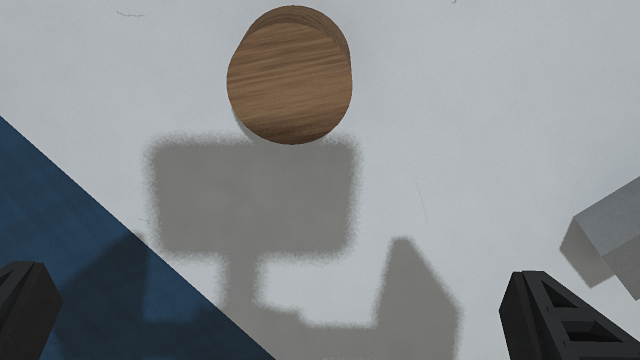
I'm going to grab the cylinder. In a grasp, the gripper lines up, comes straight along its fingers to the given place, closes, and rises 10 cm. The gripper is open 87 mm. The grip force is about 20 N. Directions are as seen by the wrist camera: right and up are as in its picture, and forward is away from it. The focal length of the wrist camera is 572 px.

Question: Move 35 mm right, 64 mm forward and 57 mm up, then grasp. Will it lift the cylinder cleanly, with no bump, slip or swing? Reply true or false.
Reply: false

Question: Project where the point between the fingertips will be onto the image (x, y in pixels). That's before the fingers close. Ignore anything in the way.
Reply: (409, 59)

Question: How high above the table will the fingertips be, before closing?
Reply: 2 mm
